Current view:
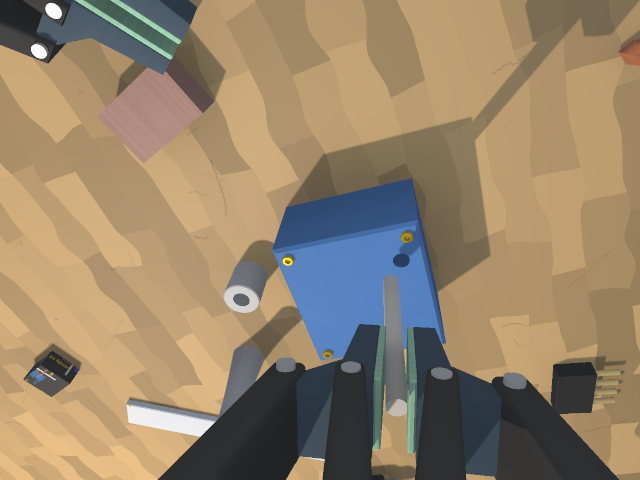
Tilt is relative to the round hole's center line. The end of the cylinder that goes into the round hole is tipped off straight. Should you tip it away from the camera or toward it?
toward
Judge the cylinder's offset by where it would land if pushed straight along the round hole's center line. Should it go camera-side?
Yes.
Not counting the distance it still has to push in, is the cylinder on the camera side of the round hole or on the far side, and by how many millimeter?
On the far side, 2 mm.
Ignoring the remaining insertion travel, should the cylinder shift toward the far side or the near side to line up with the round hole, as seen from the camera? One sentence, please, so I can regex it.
It should shift toward the near side.
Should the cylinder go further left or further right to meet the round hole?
right
